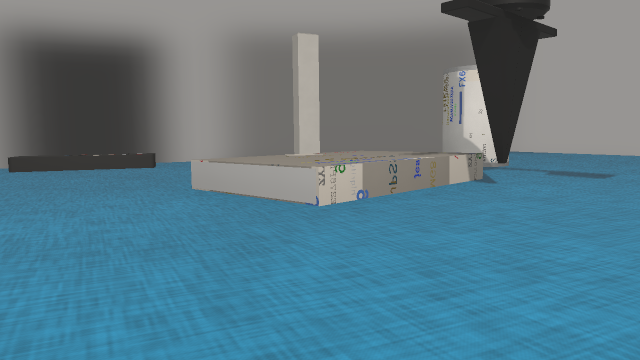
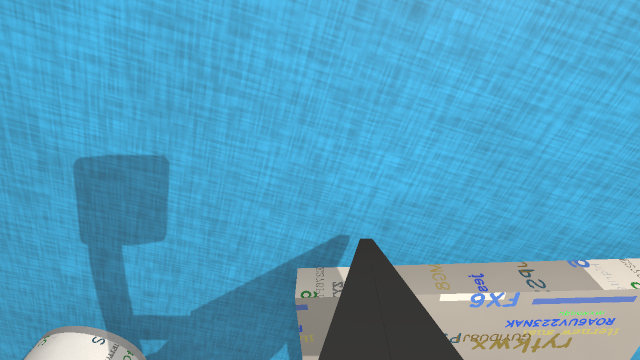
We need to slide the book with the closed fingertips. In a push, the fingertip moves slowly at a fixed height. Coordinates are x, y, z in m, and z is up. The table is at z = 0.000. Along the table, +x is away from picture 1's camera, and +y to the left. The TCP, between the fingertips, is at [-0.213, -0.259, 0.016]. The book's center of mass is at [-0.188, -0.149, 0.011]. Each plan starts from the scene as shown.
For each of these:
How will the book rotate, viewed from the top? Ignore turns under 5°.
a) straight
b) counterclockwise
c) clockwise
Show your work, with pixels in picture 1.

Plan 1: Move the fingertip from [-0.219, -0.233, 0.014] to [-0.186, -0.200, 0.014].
Center of mass: [346, 169]
Path: [468, 167] to [411, 165]
Looking along the push, its line passes 0.037 m right of the center of mass.
Pushing on the right turns it counterclockwise.
Answer: b

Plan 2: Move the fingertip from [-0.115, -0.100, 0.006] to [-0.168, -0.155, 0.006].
Center of mass: [346, 169]
Path: [289, 169] to [353, 172]
Looking along the push, its line passes 0.019 m left of the center of mass.
Pushing on the left turns it clockwise.
Answer: c

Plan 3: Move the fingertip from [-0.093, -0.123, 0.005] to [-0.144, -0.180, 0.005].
Center of mass: [346, 169]
Path: [314, 168] to [379, 171]
Looking along the push, its line passes 0.053 m left of the center of mass.
Pushing on the left turns it clockwise.
Answer: c

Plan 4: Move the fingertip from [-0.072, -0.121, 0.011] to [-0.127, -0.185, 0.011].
Center of mass: [346, 169]
Path: [312, 161] to [383, 164]
Looking along the push, its line passes 0.070 m left of the center of mass.
Pushing on the left turns it clockwise.
Answer: c

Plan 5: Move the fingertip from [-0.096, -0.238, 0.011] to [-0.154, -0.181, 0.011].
Center of mass: [346, 169]
Path: [433, 161] to [382, 166]
Looking along the push, its line passes 0.001 m right of the center of mass.
That leaves almost no lever to turn it.
Answer: a

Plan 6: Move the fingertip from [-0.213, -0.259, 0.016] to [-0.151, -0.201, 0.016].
Center of mass: [346, 169]
Path: [502, 163] to [405, 159]
Looking along the push, its line passes 0.063 m right of the center of mass.
Pushing on the right turns it counterclockwise.
Answer: b
